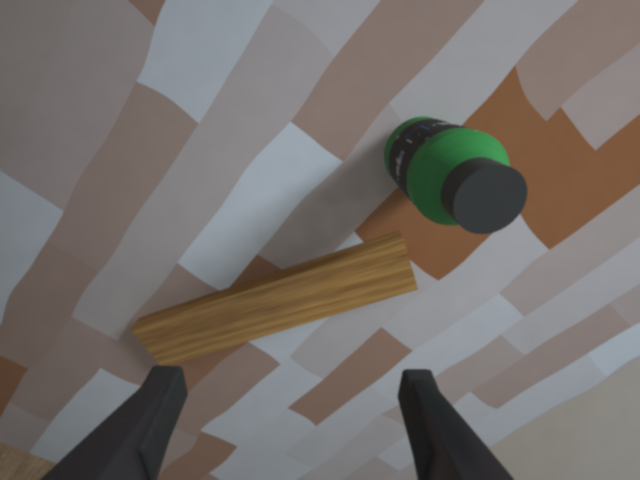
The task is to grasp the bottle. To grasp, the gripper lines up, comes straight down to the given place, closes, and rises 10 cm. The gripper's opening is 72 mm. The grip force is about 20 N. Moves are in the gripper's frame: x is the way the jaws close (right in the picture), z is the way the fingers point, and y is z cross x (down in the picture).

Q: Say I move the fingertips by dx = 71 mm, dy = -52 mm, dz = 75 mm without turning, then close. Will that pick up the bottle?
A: Yes.

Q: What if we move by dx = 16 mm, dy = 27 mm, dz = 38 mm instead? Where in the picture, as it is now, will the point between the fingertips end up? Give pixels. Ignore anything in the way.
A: (331, 356)

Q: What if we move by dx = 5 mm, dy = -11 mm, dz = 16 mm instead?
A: (311, 325)

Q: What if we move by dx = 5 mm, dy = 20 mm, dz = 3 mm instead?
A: (306, 413)

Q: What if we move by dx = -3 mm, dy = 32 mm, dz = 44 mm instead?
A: (292, 353)

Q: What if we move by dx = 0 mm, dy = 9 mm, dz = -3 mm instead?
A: (293, 408)

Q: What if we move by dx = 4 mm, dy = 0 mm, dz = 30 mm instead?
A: (307, 322)

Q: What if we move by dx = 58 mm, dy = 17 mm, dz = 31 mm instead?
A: (425, 354)
